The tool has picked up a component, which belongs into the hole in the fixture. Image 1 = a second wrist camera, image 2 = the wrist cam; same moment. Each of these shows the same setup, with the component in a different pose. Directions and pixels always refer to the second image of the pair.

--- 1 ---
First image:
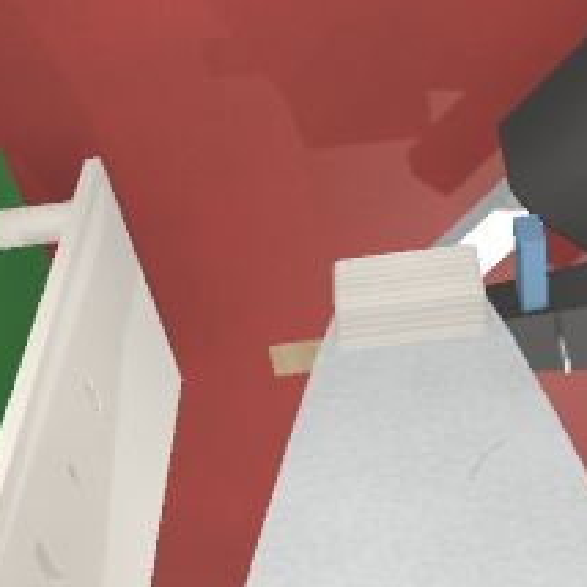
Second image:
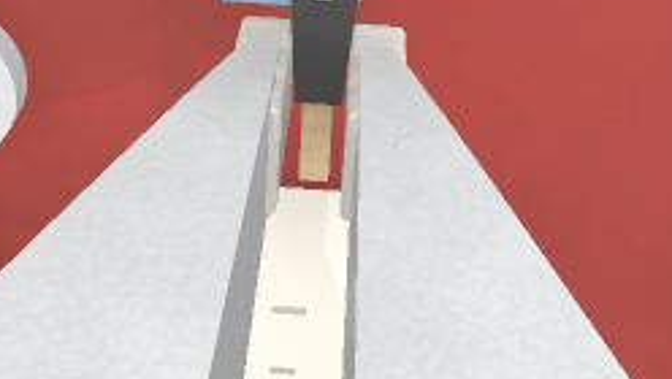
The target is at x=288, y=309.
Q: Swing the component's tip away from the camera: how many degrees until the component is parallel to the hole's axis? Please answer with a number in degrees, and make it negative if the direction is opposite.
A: 3
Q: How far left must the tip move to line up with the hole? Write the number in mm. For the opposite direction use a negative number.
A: 2.5
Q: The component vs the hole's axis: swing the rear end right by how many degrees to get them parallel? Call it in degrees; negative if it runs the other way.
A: 0
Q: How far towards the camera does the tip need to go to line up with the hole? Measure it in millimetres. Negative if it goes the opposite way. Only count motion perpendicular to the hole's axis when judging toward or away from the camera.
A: 5.0
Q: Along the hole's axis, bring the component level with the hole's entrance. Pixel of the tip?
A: x=306, y=286
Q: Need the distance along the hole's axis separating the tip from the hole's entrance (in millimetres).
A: 20.9

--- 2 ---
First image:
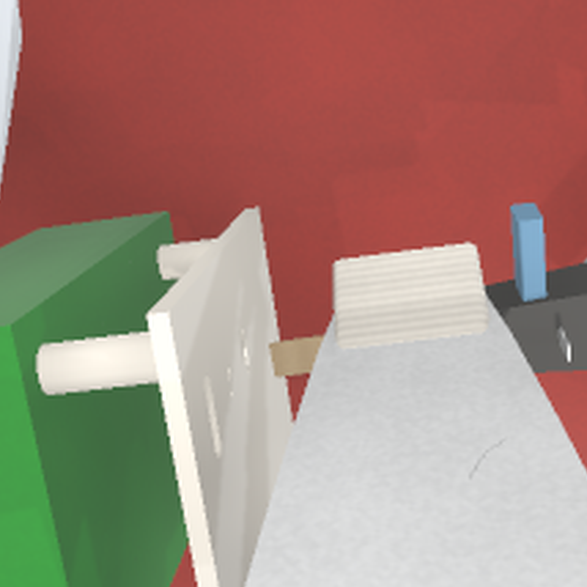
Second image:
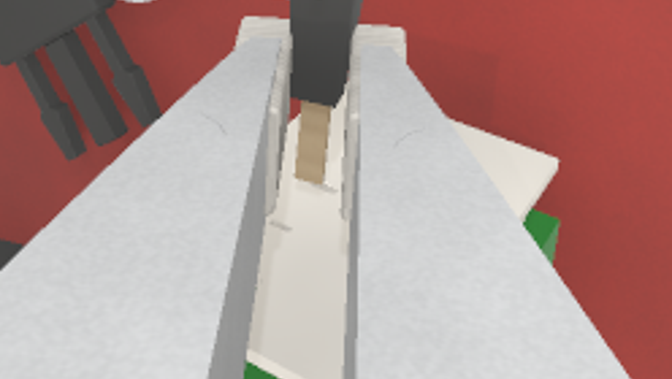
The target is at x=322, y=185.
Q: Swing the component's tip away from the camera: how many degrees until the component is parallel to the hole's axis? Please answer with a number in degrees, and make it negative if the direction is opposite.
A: 3
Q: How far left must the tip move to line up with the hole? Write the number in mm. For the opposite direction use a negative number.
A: -2.2
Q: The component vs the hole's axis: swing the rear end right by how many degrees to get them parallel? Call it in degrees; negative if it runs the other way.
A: -2
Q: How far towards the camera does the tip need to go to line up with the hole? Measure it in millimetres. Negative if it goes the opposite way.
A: -4.2
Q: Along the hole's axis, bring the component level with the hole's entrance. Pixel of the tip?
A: x=307, y=201
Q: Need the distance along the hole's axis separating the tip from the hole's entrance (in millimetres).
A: 4.0

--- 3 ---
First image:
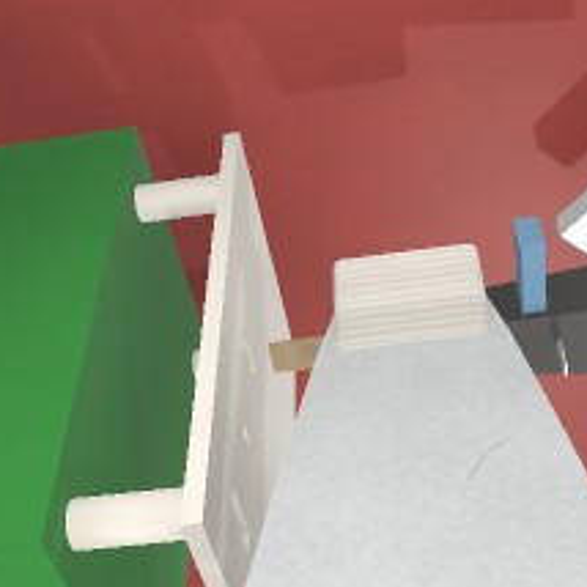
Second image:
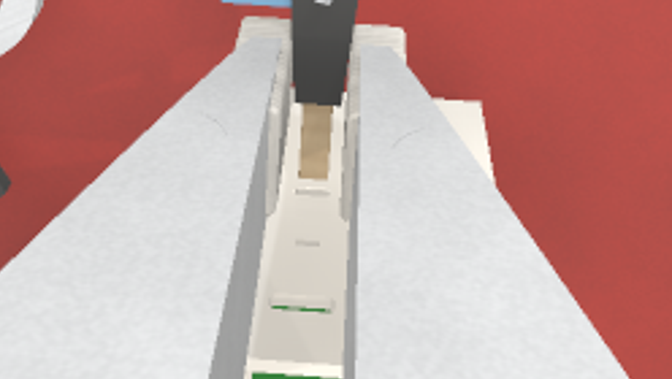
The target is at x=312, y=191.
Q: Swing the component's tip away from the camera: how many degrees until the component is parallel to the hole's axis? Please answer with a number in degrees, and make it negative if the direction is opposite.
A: 0
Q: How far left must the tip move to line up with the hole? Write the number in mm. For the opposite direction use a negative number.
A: 0.0
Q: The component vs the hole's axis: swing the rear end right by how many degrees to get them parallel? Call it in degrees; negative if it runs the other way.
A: 0
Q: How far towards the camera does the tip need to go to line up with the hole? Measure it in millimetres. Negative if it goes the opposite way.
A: 0.0
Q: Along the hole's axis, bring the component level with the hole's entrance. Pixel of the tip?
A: x=312, y=191
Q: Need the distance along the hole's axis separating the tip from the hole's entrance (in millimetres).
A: 2.6

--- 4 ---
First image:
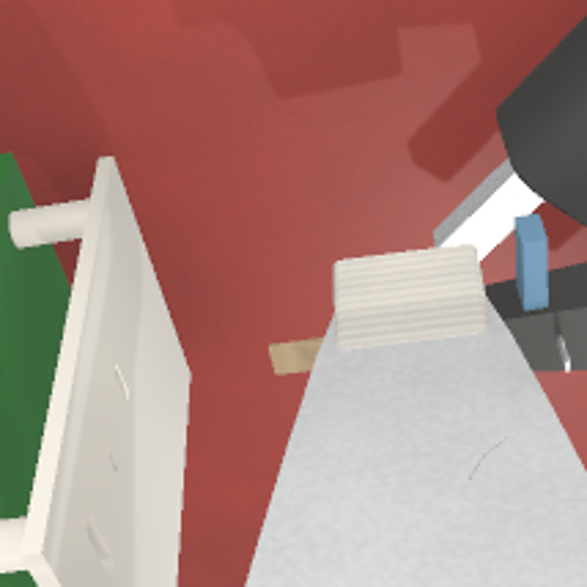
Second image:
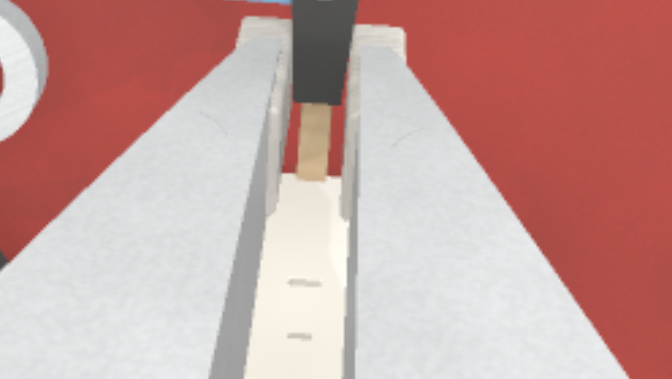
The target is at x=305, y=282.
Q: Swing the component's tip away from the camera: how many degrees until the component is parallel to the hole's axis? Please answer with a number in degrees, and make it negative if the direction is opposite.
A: 0
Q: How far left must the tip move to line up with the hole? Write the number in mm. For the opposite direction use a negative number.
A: -0.1
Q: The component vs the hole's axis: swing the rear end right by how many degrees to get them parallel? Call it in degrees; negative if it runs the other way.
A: -1
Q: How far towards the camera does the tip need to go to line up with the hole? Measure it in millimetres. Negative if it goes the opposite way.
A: 0.1
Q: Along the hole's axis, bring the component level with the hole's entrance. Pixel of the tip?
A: x=304, y=281
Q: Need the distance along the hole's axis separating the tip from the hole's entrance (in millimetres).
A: 18.7

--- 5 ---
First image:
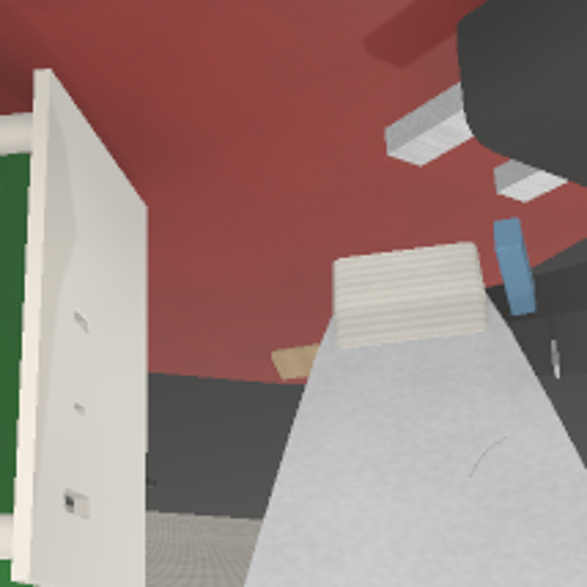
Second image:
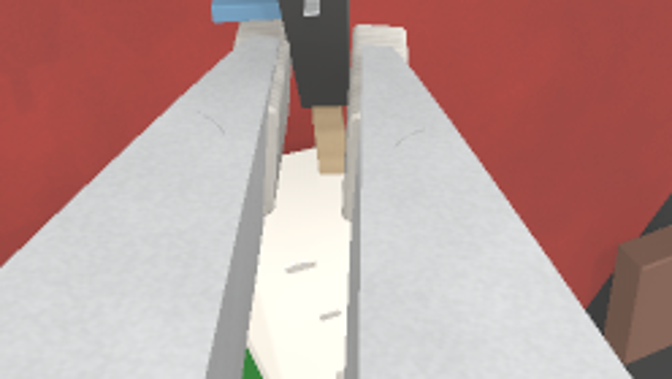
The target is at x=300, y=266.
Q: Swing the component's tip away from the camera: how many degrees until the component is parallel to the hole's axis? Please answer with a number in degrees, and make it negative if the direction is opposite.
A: -4
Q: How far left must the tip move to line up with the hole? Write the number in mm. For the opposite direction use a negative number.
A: 4.0
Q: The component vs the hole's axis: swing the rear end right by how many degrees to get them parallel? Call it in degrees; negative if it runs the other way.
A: 9
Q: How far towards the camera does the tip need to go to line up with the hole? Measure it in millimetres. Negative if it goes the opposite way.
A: -7.3
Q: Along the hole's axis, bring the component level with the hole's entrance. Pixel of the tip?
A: x=321, y=300
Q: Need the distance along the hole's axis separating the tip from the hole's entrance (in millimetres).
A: 25.3

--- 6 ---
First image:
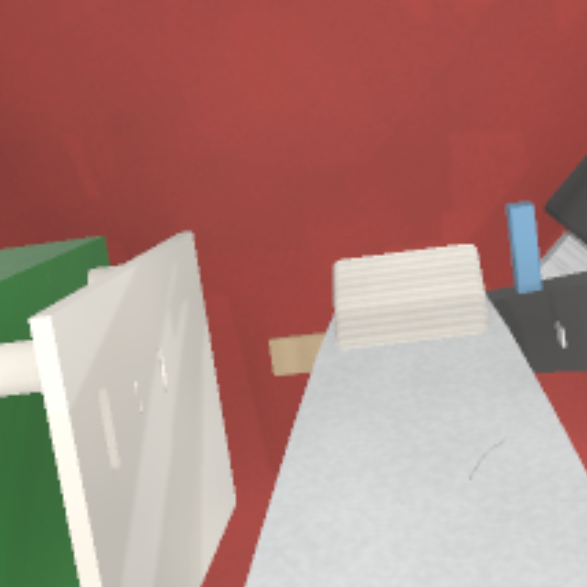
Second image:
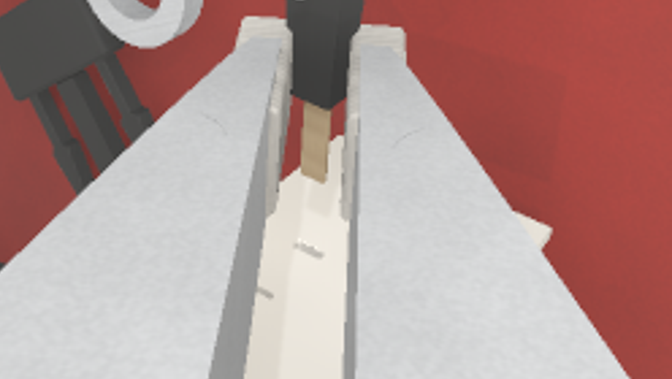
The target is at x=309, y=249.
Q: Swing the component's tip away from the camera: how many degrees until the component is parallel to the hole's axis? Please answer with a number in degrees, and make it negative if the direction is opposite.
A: 0
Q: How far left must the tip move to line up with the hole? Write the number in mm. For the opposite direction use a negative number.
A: -0.1
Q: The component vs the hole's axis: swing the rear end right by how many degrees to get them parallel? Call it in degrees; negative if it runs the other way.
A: 0
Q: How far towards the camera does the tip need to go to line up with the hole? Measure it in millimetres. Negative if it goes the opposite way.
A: -0.2
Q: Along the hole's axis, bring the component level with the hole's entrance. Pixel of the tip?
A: x=308, y=250
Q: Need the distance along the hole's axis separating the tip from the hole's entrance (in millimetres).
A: 13.7
